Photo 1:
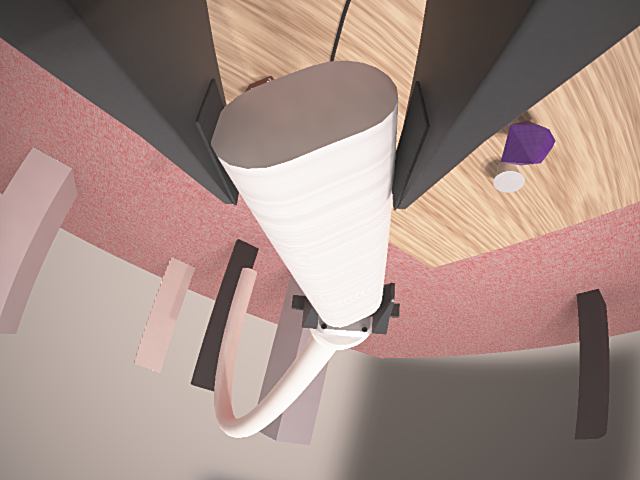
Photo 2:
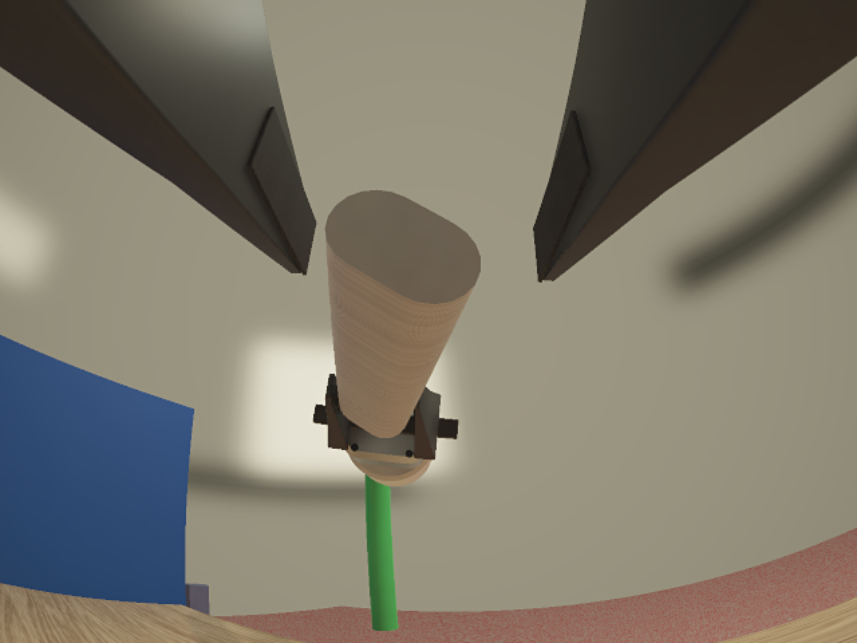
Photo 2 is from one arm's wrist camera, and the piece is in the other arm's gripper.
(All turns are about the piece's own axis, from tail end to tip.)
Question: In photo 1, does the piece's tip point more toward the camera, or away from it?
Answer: Away

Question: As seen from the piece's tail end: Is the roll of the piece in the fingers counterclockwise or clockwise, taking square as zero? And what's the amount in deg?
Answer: 25° counterclockwise

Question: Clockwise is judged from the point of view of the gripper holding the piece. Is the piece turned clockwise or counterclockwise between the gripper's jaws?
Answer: Counterclockwise

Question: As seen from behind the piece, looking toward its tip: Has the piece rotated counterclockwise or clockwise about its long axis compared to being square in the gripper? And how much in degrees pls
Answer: 25° counterclockwise

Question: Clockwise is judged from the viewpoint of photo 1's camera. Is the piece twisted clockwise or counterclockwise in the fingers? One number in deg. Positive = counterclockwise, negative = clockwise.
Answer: +25

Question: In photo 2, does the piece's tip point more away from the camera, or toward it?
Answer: Toward
